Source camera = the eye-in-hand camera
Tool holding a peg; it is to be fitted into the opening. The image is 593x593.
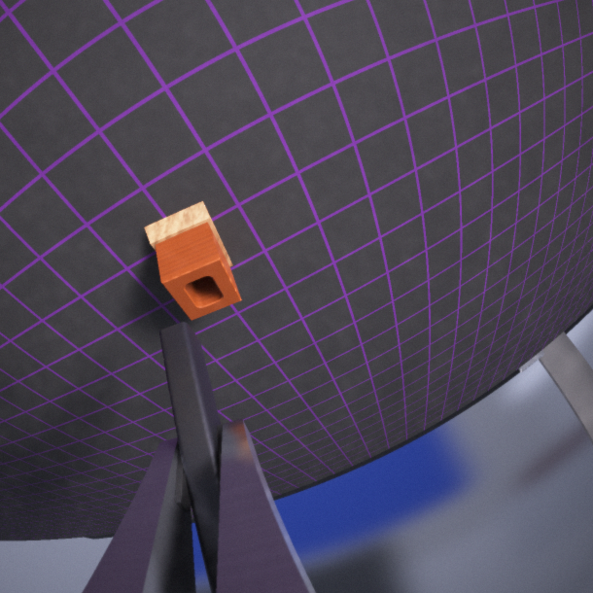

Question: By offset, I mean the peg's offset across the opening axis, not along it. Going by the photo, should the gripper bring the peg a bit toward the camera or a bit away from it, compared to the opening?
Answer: A bit away from the camera, 14.0 mm.
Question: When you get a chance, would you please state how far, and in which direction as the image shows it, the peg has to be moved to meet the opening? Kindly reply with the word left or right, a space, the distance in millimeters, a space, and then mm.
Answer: right 11.0 mm
